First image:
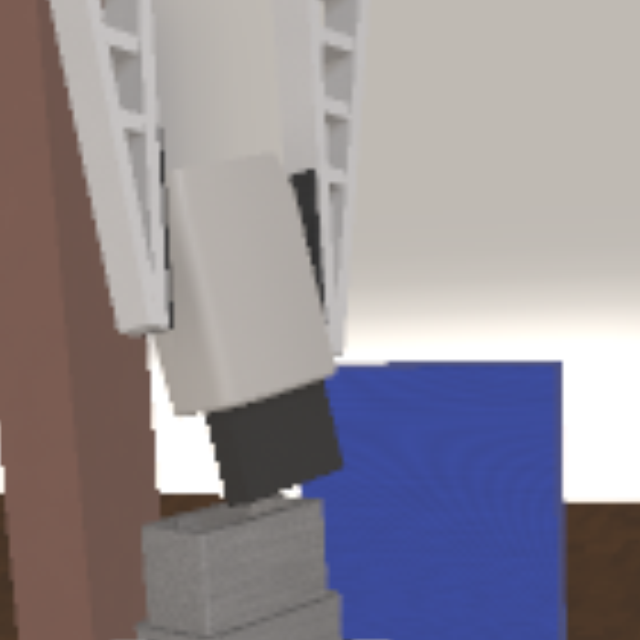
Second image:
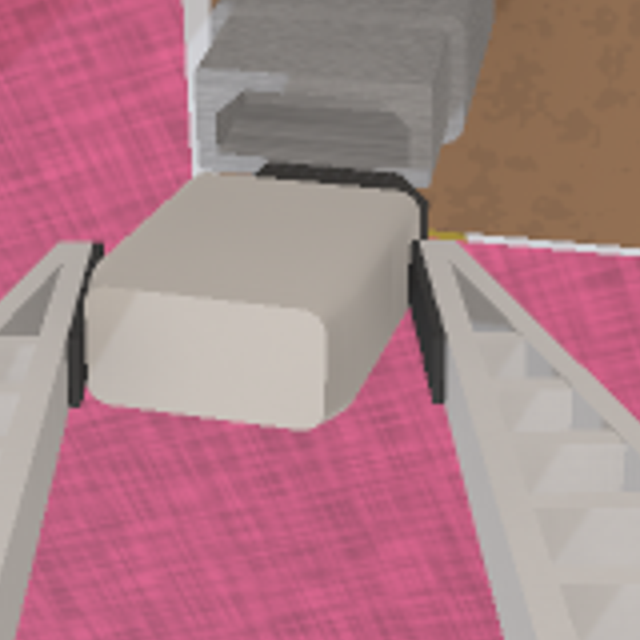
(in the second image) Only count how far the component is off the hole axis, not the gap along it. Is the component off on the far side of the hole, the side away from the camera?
Yes

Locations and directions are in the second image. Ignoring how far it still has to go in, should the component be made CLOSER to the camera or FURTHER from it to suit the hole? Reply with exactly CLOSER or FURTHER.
CLOSER

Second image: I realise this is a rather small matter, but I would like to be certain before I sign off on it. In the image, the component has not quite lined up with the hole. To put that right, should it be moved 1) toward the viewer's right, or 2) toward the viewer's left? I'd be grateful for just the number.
2

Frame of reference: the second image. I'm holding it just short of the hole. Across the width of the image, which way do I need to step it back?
To the left.

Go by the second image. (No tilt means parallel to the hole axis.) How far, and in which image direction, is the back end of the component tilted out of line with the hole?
7° to the left

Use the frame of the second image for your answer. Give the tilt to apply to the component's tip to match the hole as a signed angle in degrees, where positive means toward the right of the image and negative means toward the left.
-7°

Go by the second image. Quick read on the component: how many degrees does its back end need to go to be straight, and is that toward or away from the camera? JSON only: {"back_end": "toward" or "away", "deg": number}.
{"back_end": "away", "deg": 9}

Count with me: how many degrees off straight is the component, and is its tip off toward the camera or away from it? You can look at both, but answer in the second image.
9 degrees, away from the camera.
